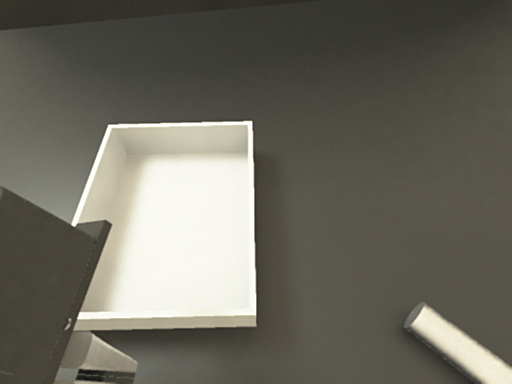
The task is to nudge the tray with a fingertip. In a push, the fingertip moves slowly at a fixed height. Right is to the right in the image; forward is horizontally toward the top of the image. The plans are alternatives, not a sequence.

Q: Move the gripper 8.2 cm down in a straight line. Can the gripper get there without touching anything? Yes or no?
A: No

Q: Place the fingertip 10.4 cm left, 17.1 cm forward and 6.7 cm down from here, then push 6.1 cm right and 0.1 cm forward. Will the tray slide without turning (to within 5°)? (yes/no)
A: no

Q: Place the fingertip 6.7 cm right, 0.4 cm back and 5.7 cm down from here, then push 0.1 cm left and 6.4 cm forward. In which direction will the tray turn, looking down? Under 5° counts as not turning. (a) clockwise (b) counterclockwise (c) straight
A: b

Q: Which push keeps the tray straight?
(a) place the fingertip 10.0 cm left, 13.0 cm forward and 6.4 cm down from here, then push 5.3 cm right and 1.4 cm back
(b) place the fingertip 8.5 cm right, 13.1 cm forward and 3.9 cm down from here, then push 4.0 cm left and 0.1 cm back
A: (b)

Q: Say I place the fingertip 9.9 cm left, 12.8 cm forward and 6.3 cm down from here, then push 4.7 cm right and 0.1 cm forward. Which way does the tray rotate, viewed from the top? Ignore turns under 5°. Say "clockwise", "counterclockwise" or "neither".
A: neither

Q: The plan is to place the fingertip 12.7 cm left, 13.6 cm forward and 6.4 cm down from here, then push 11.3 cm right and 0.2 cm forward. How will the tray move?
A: It slides, and turns clockwise by about 10° (seen from above).

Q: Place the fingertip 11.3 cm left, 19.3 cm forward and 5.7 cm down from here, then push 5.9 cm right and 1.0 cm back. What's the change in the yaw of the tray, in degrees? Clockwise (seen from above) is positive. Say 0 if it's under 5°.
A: 10
